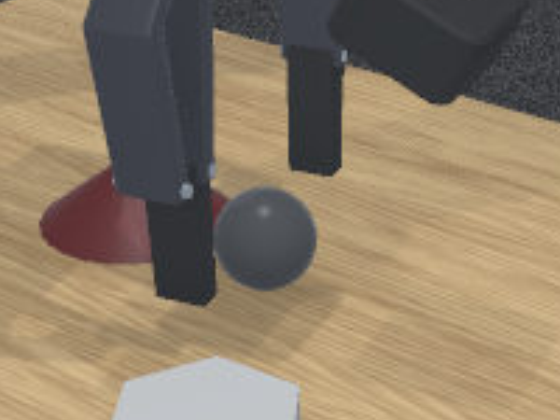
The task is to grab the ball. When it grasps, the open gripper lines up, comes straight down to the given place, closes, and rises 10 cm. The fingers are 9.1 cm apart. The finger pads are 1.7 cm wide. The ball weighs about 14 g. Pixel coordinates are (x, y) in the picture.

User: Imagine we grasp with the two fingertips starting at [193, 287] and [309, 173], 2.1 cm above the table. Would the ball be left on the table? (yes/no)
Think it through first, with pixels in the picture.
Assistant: Way in: clear.
The fingers overlap it by 1.4 cm from their tips.
Width at the pads: 3.3 cm
Once gripped, the pads press on it about 10° from head-on.
Weight: about 14 g
Center of mass: [265, 238], 0.4 cm horizontally from the middle of where it's gripped
The pads can hold that.
Answer: no
